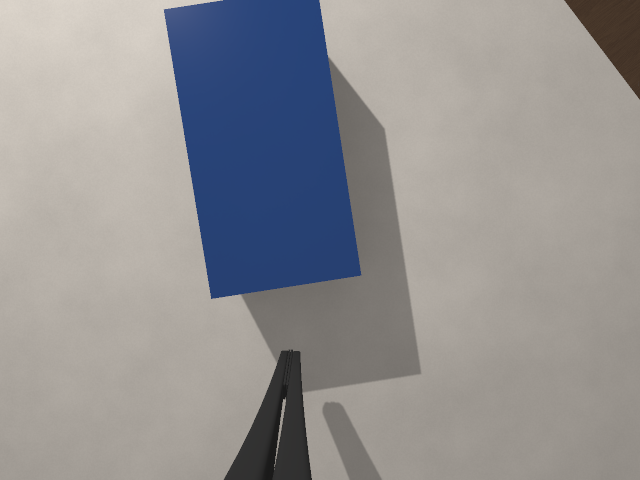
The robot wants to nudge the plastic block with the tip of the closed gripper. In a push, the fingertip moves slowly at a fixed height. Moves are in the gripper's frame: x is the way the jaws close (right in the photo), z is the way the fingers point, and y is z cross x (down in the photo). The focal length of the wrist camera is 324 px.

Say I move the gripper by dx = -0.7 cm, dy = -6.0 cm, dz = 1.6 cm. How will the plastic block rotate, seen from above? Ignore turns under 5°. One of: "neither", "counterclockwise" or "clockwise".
neither

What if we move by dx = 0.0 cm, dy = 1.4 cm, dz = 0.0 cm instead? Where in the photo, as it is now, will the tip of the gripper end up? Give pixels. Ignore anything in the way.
(290, 383)

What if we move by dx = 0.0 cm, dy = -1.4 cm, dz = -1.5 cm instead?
(287, 349)

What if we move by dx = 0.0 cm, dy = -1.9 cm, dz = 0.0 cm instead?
(291, 315)

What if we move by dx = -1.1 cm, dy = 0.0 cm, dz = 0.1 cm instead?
(264, 354)

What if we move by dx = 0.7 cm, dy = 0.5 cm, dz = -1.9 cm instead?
(305, 399)

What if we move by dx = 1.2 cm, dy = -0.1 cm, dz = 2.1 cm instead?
(318, 329)
